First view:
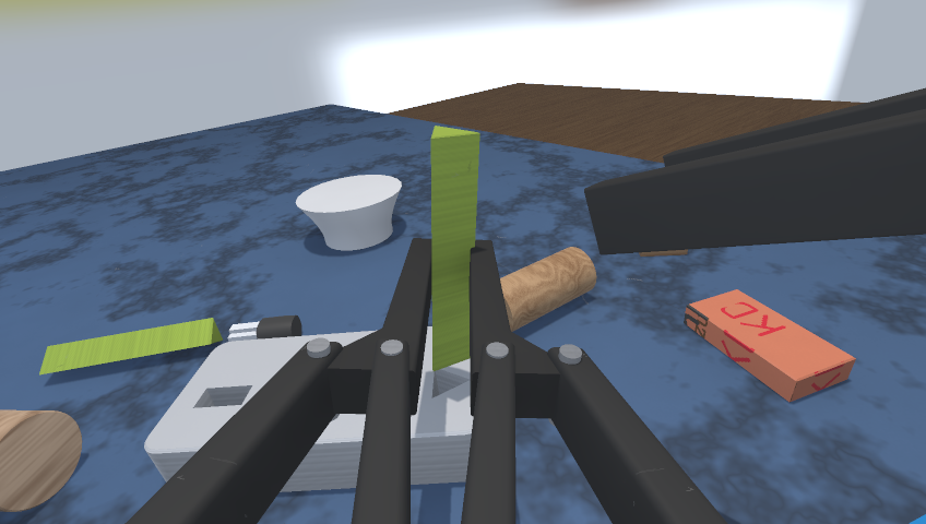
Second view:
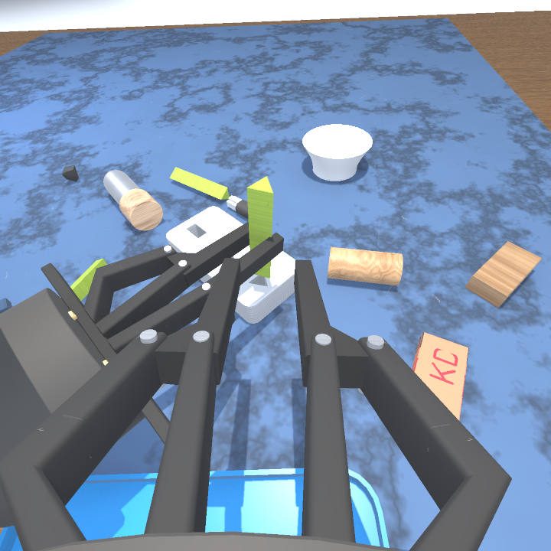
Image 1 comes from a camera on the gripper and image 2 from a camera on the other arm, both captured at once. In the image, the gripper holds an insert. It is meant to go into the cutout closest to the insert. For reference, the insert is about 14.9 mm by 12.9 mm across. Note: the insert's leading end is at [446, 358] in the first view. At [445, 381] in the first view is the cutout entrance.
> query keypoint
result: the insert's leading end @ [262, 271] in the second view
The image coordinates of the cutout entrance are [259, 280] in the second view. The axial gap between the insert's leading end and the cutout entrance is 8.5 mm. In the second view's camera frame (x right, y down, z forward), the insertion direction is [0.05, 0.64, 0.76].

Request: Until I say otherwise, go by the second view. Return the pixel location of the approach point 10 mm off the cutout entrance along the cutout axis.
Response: [258, 271]
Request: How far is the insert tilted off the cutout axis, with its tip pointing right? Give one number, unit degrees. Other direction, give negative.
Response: -4
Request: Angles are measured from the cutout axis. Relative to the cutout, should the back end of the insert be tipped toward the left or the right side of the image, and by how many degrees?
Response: Toward the left side, 4 degrees
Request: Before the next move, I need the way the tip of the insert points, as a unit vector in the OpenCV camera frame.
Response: [-0.04, 0.58, 0.82]
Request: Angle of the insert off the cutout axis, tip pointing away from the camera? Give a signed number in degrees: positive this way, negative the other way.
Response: +6
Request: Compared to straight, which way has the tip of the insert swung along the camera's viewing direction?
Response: Away from the camera
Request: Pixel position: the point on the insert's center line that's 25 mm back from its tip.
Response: [262, 250]
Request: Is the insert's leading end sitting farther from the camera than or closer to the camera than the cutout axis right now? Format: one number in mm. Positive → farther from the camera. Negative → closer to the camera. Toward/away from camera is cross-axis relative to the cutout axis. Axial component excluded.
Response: +0.8
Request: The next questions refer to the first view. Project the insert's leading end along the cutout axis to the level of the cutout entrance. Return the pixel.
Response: [448, 376]
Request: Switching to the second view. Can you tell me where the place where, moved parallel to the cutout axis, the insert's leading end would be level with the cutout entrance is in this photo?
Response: [263, 278]
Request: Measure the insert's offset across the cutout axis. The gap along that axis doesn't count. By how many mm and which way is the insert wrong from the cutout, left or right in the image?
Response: 2.7 mm right
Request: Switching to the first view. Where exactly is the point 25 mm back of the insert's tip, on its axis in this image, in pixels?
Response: [446, 300]
